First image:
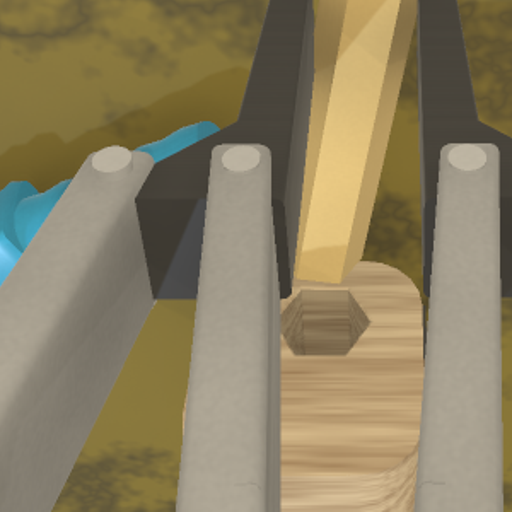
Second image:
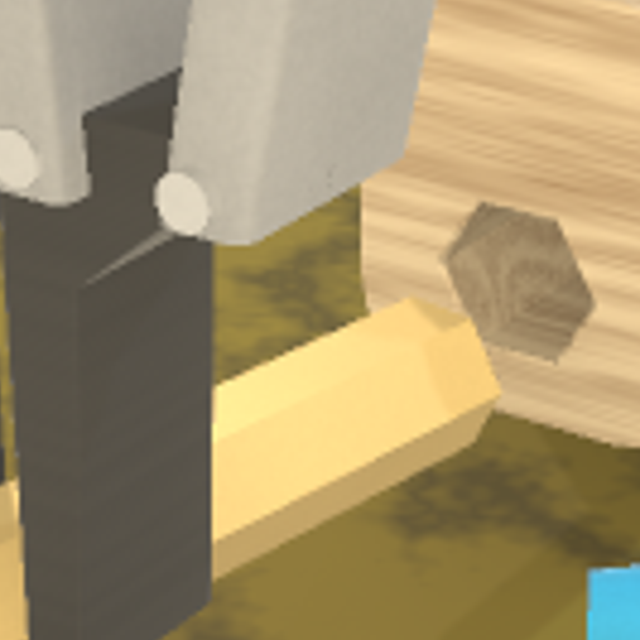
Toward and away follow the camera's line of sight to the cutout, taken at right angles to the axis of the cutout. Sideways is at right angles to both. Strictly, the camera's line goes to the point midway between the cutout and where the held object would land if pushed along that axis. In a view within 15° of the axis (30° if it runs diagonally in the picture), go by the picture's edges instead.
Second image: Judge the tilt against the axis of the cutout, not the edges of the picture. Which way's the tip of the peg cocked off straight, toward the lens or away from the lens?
Toward
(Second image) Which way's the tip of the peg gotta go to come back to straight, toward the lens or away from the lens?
Away
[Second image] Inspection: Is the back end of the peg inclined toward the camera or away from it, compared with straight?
The back end is inclined 7° away from the camera.
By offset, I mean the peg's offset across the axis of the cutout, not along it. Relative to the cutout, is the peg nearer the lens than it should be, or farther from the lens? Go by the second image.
Farther
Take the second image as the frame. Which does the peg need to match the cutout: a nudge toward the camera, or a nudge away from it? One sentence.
It needs a nudge toward the camera.
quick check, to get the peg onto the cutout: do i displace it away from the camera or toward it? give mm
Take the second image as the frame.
toward the camera, 2 mm
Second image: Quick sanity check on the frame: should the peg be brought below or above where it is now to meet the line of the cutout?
Above
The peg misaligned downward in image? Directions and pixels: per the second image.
Yes
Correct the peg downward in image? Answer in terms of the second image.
No
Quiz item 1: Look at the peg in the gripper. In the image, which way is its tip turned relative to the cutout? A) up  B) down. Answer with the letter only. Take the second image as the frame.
B
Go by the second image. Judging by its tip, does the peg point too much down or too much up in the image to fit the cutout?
down
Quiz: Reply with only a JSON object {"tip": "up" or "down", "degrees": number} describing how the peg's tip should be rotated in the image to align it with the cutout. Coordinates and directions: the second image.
{"tip": "up", "degrees": 7}
